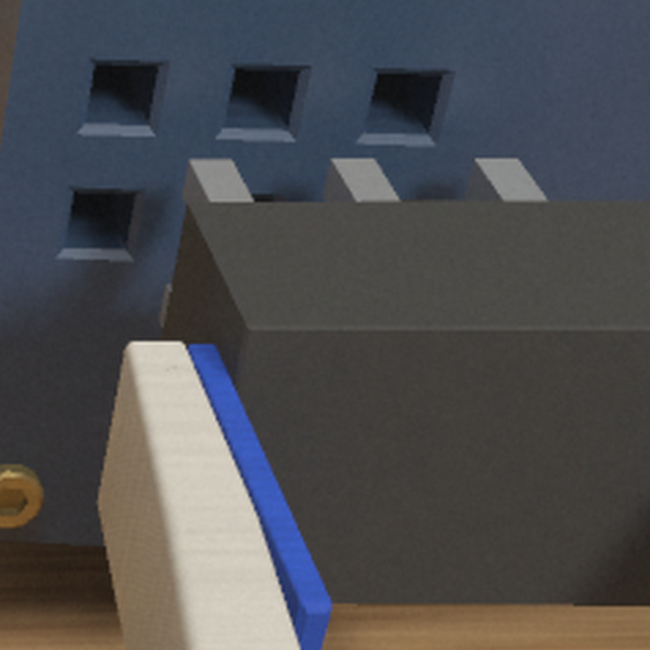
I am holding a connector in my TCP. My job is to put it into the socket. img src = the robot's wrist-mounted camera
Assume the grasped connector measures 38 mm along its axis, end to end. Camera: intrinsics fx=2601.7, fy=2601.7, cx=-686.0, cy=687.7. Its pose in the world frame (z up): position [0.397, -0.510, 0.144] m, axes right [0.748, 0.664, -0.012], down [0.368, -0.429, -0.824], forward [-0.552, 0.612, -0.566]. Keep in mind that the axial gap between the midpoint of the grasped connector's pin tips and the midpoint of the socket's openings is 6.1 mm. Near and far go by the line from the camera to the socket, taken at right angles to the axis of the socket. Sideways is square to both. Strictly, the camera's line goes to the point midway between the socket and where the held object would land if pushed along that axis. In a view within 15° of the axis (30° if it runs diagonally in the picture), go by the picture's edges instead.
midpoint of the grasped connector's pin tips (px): (333, 240)
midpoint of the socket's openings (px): (249, 167)
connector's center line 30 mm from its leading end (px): (433, 418)
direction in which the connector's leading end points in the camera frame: [0.05, -0.60, 0.80]
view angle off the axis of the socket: 26°
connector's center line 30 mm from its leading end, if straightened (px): (412, 402)
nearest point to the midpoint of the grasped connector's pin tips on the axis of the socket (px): (262, 195)
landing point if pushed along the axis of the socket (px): (320, 212)
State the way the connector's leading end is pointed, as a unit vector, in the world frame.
[-0.62, 0.78, 0.04]
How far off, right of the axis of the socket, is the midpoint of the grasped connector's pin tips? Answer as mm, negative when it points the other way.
3.7
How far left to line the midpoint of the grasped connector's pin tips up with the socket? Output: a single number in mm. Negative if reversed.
3.7
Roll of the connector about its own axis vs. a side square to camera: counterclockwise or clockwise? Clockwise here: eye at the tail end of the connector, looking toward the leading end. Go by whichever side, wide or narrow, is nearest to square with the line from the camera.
clockwise
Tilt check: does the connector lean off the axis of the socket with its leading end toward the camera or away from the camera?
toward
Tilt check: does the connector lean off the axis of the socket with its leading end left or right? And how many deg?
left, 2°
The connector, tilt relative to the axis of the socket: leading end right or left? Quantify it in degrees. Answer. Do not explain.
left, 2°
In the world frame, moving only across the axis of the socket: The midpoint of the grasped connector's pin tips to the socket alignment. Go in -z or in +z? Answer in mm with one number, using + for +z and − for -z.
4.0
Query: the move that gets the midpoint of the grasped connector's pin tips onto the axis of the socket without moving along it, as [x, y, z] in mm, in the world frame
[-5.6, -3.9, 4.0]
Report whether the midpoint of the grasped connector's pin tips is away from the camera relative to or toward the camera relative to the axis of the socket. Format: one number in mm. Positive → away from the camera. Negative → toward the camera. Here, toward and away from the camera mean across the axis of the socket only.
7.1
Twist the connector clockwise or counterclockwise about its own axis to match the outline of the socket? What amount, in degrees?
clockwise, 1°
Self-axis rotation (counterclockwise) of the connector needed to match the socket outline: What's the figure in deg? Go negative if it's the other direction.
-1
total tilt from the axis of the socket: 4°
